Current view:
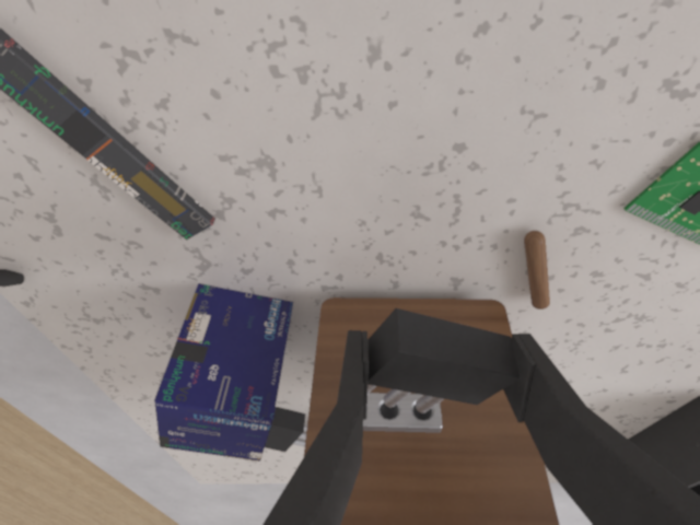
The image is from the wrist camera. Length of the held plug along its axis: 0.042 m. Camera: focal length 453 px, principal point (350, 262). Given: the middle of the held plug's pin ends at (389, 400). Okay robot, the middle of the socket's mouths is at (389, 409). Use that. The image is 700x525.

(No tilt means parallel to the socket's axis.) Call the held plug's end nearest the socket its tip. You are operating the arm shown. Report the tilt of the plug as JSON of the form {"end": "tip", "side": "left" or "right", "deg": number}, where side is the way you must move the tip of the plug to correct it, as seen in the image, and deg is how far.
{"end": "tip", "side": "right", "deg": 25.1}

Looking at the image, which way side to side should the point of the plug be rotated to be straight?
Right

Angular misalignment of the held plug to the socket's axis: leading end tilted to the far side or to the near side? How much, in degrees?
far side, 3.0 degrees

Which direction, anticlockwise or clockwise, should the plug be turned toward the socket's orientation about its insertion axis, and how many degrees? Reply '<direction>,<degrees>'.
clockwise,2.9

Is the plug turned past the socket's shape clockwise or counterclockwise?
counterclockwise

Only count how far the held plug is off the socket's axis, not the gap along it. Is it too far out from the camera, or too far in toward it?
Too far in toward the camera, 4.0 mm.

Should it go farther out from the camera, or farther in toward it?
Farther out from the camera, 4.0 mm.

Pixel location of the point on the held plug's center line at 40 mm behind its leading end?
(455, 346)

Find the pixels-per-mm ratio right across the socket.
2.8

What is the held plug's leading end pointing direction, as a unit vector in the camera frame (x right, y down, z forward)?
[-0.38, 0.58, 0.72]

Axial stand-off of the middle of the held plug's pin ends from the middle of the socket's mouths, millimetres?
14.2 mm

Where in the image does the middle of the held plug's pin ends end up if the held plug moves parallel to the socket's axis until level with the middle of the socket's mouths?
(388, 419)
